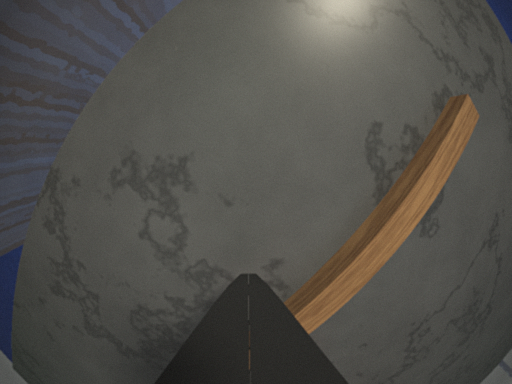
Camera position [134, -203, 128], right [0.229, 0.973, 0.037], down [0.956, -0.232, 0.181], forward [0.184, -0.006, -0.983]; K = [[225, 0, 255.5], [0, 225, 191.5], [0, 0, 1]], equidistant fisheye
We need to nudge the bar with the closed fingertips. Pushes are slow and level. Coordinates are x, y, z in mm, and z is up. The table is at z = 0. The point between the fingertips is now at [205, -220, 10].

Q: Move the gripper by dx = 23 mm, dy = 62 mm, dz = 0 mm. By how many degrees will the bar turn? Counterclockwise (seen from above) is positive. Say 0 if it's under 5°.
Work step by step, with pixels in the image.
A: The push goes from [248, 277] to [348, 280].
In the image, it goes mostly right.
The center of mass is at [376, 240].
The push's line passes below the center of mass.
Pushing right, below the center of mass, turns it counterclockwise.
Answer: 11
